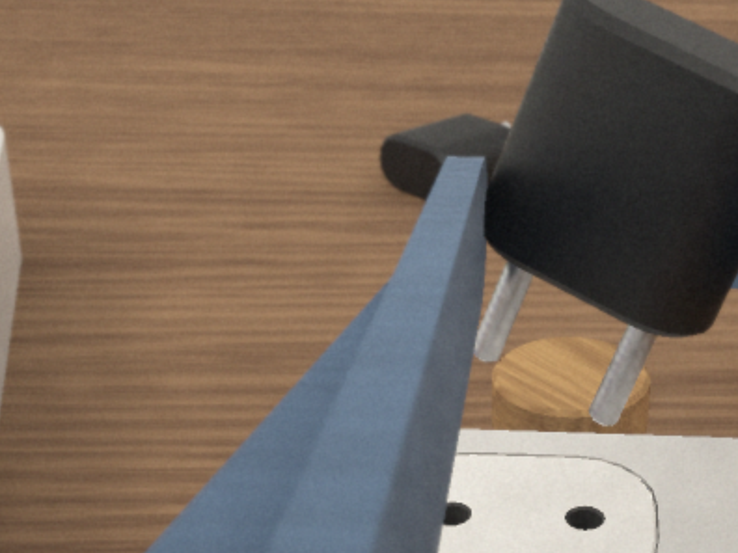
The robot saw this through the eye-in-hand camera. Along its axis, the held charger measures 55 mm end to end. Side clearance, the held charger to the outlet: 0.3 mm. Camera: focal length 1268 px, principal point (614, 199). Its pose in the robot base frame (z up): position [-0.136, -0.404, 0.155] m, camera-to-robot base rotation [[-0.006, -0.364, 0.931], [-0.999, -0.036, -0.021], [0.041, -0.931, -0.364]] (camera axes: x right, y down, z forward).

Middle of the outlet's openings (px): (518, 515)
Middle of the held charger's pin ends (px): (542, 386)
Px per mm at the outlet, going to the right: 7.0
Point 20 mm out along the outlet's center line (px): (520, 393)
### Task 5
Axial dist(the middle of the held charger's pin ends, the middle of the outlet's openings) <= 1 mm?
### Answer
No
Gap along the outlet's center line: 17.9 mm
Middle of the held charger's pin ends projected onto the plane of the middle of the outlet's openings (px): (539, 493)
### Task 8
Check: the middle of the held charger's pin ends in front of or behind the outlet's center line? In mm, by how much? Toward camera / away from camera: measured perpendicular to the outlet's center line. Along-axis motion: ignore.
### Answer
5.5 mm behind
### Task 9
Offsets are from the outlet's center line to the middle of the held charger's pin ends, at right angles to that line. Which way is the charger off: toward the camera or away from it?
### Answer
Away from the camera, 5.5 mm.
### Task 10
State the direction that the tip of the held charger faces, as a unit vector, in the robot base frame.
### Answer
[0.02, 0.34, -0.94]
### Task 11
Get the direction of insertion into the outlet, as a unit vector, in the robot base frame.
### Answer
[0.00, 0.00, -1.00]
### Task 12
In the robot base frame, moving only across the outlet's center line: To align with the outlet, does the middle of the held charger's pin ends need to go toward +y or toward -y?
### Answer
+y
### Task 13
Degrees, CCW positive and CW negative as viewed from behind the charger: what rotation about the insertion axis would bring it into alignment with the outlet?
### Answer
18°
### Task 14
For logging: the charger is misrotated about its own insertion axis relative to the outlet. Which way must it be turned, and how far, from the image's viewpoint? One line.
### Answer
counterclockwise 18 degrees
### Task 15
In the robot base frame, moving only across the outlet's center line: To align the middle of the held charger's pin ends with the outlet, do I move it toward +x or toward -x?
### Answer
-x
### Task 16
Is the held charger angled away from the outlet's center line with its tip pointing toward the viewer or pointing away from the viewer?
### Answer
Away
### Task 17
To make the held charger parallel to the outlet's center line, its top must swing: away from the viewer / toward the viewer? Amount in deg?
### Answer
2° away
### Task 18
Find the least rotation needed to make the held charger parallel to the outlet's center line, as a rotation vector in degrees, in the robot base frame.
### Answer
[-20, 1, 0]
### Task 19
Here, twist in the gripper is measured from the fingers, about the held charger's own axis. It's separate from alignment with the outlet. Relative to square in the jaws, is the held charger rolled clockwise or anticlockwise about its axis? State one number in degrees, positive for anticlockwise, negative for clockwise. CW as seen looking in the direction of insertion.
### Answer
-20
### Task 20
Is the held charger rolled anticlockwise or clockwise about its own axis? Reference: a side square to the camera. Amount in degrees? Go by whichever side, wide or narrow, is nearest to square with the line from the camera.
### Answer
9° clockwise
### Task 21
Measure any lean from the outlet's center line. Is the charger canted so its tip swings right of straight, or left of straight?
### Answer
Left
